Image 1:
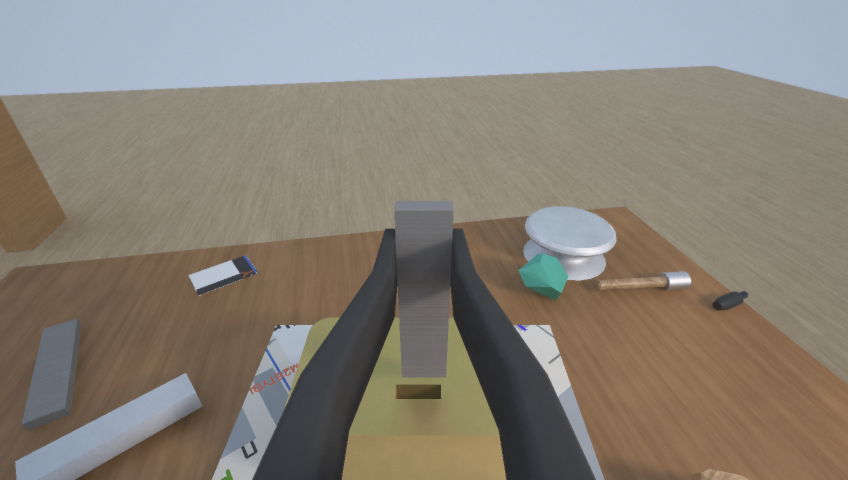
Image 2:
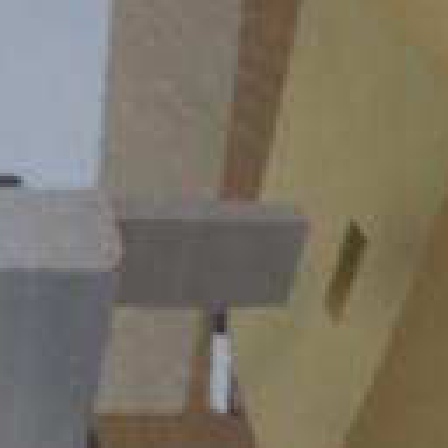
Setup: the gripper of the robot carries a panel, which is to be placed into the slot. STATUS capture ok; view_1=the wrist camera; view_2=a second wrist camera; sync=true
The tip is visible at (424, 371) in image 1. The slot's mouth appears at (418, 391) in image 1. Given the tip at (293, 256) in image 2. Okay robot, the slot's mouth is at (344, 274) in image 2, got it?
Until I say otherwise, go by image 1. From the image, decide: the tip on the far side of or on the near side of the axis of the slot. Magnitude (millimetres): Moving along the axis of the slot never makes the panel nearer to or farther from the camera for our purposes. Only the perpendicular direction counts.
Far side, 2.1 mm
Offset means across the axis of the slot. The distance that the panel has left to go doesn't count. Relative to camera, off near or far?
Far
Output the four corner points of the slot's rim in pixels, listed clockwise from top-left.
(396, 384), (440, 384), (441, 399), (395, 399)
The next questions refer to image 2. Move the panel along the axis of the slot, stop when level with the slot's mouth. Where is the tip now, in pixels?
(344, 256)
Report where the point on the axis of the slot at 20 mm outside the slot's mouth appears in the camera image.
(250, 273)
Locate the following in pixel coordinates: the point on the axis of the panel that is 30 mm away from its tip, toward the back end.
(142, 254)
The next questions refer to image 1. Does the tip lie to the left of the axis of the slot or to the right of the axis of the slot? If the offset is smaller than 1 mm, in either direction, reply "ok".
Right
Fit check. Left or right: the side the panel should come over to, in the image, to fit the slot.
Left
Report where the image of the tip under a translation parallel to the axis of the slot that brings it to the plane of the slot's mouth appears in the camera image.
(424, 387)
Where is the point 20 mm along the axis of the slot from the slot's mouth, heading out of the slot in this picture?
(417, 362)
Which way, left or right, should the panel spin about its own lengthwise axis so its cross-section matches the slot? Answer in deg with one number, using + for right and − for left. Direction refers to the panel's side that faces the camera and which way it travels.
0
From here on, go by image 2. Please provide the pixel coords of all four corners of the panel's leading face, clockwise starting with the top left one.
(299, 202), (311, 222), (285, 307), (275, 286)
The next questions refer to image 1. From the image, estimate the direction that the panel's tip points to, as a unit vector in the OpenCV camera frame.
[0.00, 0.84, 0.55]
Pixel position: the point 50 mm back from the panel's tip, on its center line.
(424, 285)
